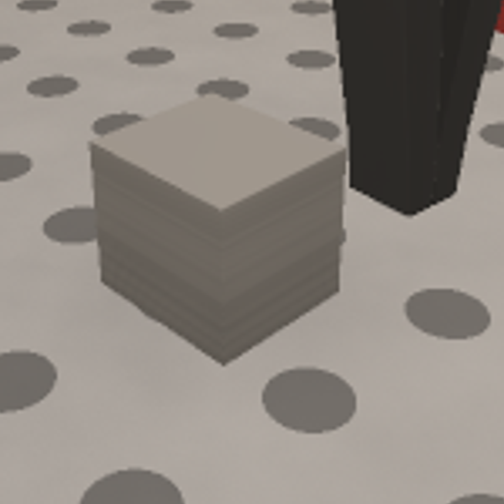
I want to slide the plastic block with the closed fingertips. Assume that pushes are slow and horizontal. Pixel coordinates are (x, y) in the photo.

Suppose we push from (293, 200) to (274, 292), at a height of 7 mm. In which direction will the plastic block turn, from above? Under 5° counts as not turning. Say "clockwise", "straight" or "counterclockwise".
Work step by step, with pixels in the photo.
In the photo, it goes mostly down.
The center of mass is at (217, 218). Projected to the push's height, it's at (217, 268).
The push's line passes right of the center of mass.
Pushing down, right of the center of mass, turns it clockwise.
Answer: clockwise
